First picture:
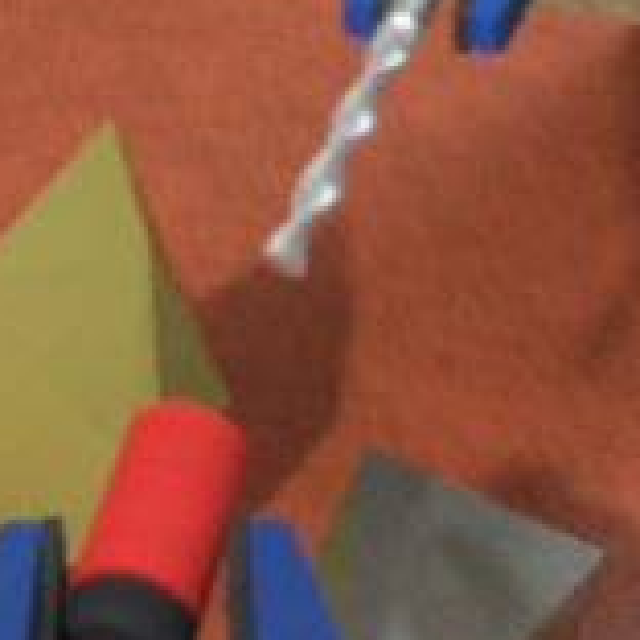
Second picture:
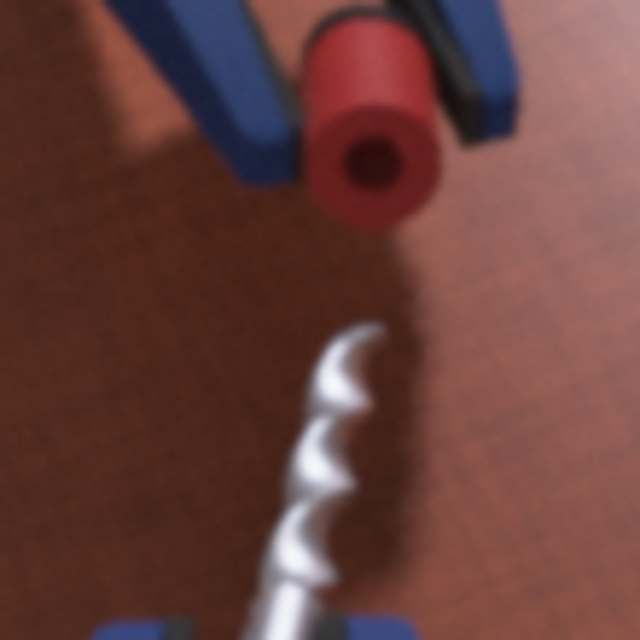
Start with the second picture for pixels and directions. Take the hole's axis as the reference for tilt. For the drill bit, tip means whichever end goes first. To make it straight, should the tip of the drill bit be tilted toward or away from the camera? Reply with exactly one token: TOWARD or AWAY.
TOWARD

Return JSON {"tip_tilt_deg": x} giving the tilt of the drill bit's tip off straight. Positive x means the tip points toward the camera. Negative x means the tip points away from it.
{"tip_tilt_deg": -3}

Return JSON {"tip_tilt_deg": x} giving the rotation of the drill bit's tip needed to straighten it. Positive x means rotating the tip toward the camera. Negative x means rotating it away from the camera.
{"tip_tilt_deg": 3}

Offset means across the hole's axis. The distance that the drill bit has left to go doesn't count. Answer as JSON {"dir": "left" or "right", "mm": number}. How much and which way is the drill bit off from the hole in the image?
{"dir": "left", "mm": 2.8}

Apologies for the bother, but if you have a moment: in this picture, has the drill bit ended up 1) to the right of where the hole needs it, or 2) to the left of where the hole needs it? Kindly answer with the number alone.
2

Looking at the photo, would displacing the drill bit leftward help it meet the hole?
No

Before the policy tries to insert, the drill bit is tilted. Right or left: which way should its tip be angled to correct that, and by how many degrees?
Left, 8 degrees

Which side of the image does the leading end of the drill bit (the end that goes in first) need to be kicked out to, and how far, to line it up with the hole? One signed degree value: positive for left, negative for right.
8°

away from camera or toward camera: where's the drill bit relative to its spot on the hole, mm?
away from camera, 1.7 mm
